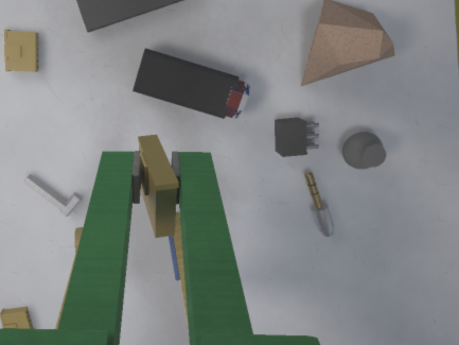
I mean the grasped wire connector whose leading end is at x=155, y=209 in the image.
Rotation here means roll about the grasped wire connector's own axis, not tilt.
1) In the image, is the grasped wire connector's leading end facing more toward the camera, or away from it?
away
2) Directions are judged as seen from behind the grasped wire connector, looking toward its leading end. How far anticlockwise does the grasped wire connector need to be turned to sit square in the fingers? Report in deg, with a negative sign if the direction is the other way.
-13
